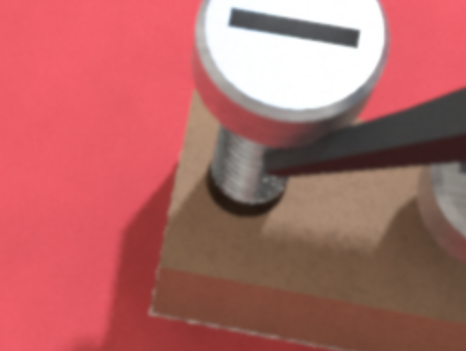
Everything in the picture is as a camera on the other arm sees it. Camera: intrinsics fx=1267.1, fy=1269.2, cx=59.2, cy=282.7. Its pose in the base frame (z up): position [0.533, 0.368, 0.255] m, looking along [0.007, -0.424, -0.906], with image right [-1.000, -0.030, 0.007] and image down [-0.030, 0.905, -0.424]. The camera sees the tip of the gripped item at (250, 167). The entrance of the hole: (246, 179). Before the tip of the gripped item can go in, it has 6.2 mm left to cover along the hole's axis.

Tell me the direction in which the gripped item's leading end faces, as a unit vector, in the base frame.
[-0.02, -0.12, -0.99]

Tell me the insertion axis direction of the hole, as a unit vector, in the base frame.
[-0.02, -0.12, -0.99]

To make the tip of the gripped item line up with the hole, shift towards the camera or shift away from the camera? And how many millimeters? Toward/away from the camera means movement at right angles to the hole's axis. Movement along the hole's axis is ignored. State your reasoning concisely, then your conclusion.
Leading end at (250, 167), hole at (246, 179)
Gap along the axis ≈ 6.2 mm
Pushed straight in, it lands at (246, 179)
Its miss has a component of 0.2 px away from the camera
Scale that way ≈ 4.6 px/mm
Offset = 0.2 / 4.6 = 0.0 mm
=> 0.0 mm

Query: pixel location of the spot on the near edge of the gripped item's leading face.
(240, 200)

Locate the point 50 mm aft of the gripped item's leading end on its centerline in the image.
(290, 40)

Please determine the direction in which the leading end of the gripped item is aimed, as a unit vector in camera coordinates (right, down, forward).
[0.02, 0.31, 0.95]

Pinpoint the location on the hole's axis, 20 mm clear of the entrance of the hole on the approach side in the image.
(259, 137)
